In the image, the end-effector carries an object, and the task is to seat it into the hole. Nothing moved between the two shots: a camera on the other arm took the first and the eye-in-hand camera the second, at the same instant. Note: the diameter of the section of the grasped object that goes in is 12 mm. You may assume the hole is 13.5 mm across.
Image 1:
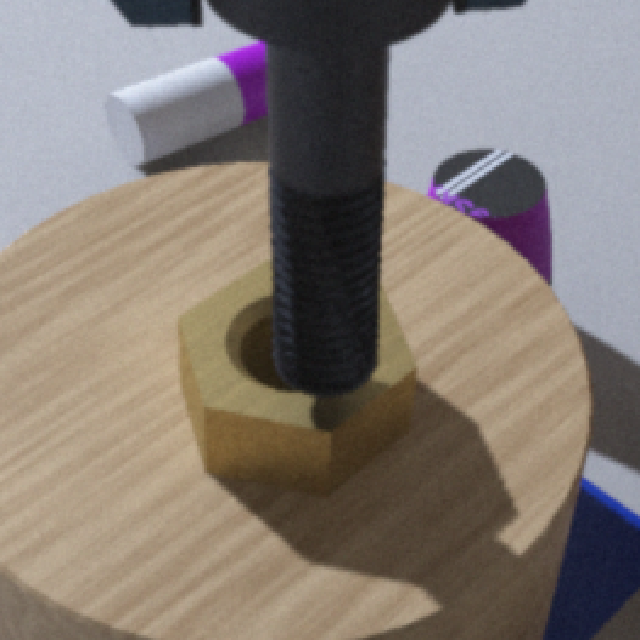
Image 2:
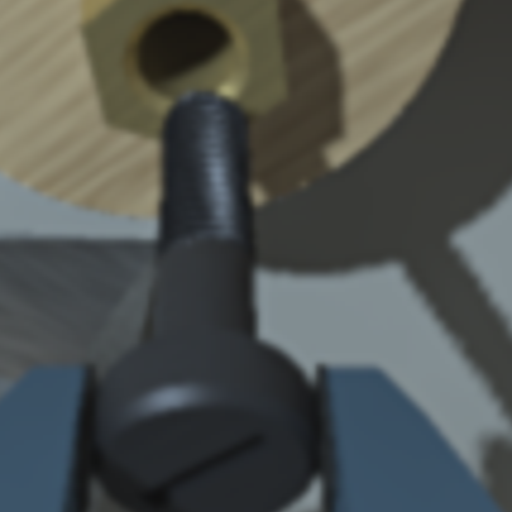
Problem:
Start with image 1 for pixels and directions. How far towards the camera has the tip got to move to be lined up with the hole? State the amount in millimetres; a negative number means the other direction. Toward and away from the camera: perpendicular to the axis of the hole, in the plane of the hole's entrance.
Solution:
-7

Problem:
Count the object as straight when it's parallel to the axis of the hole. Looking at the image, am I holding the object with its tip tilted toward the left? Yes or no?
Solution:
No

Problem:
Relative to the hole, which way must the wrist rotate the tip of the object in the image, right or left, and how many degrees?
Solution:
Left, 2 degrees

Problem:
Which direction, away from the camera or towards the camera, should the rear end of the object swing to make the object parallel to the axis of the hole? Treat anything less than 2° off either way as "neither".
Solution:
neither
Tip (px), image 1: (325, 361)
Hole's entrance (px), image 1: (297, 341)
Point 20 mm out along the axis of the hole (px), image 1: (302, 214)
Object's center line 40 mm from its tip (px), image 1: (327, 78)
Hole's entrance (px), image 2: (186, 63)
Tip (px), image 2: (205, 126)
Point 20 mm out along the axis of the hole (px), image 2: (190, 151)
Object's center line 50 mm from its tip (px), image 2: (205, 401)
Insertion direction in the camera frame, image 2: [-0.04, -0.74, 0.67]
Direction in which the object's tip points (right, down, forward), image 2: [0.00, -0.75, 0.66]
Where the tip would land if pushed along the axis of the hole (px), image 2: (204, 110)
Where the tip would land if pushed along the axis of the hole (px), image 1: (324, 384)
